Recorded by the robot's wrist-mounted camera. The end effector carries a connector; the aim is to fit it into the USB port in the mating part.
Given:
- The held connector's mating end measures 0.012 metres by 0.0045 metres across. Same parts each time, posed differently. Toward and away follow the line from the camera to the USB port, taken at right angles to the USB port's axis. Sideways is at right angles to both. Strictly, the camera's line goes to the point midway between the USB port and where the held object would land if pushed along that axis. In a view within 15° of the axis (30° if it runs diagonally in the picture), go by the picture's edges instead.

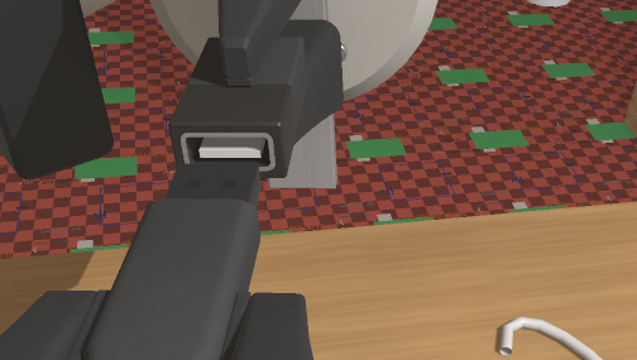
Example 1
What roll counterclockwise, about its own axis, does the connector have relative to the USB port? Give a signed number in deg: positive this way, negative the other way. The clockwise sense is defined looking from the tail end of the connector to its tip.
0.0
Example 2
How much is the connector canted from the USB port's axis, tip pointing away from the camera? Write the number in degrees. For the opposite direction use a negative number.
0.0
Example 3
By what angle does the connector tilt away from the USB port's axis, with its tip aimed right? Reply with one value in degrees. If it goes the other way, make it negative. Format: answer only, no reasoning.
0.0
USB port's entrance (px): [228, 151]

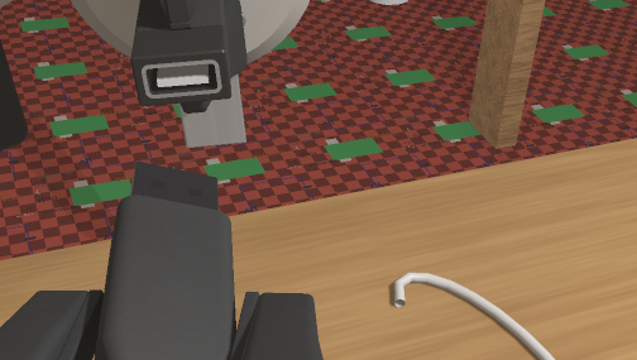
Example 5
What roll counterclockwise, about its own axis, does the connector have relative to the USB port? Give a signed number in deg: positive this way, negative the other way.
-20.3
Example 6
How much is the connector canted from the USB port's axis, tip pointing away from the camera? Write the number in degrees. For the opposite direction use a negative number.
0.0
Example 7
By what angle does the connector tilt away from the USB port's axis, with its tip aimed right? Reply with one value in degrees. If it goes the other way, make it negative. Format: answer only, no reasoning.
0.0
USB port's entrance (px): [182, 79]

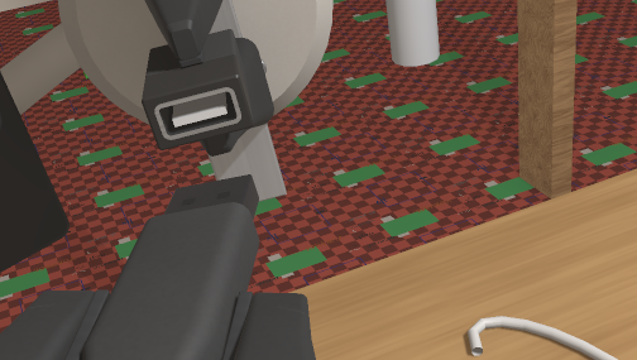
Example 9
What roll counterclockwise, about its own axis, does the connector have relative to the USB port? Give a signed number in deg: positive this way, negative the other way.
0.9
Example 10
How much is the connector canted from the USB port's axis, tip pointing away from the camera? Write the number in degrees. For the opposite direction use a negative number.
-3.3
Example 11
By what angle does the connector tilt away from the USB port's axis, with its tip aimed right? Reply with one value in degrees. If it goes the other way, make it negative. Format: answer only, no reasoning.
11.2
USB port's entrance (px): [198, 113]

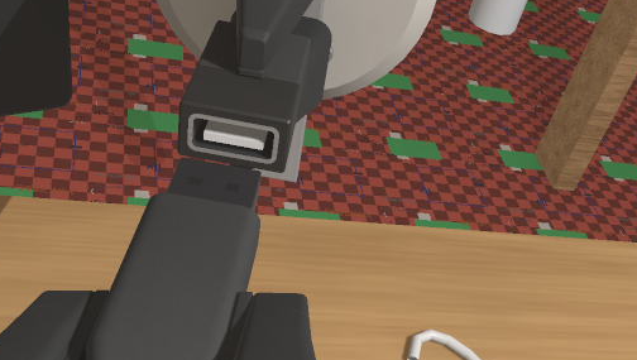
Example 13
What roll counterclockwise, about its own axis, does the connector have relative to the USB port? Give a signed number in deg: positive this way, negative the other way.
0.0
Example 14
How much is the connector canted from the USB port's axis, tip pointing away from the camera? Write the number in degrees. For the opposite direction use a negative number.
0.0
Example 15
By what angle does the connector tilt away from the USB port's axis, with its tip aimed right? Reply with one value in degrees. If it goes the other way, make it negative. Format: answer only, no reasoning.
0.0
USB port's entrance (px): [233, 139]

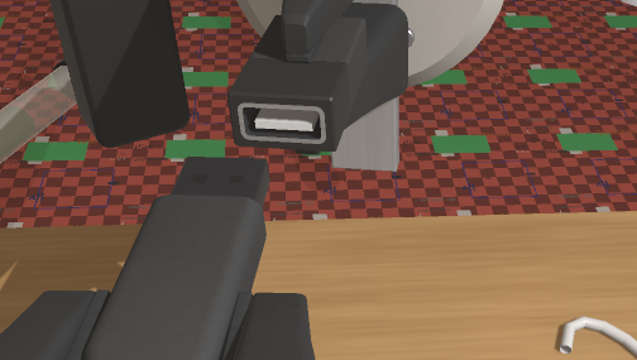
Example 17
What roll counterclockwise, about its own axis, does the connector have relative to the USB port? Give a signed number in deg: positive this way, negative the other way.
-0.3
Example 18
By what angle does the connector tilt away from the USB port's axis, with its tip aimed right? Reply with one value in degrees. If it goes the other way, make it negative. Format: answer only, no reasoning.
-4.6
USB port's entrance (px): [282, 123]

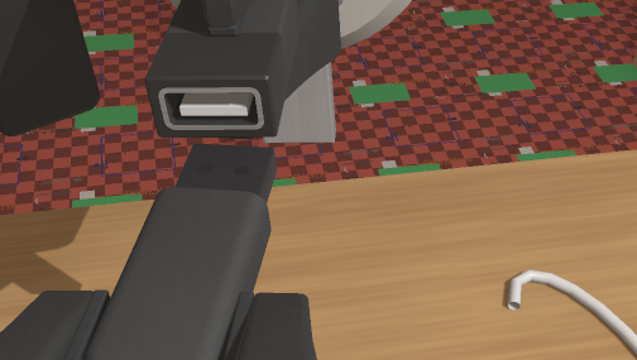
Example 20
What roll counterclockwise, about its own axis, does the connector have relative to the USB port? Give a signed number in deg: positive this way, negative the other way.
-0.6
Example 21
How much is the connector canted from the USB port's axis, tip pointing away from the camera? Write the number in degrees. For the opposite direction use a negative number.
-4.8
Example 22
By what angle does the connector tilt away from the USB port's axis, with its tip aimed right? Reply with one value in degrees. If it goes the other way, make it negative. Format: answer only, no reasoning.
3.2
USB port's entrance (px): [211, 109]
